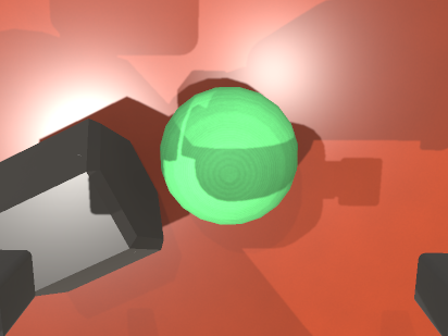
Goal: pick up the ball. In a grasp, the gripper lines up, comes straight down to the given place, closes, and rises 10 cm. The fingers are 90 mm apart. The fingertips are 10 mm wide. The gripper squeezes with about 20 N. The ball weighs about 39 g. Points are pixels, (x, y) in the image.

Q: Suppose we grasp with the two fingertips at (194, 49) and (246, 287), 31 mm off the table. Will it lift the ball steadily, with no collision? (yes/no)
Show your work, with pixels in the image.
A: Way in: clear.
The fingers overlap it by 19 mm from their tips.
Width at the pads: 48 mm
Once gripped, the pads press on it about 10° from head-on.
Weight: about 39 g
Center of mass: (228, 154), 4 mm horizontally from the middle of where it's gripped
The pads can hold that.
Answer: yes
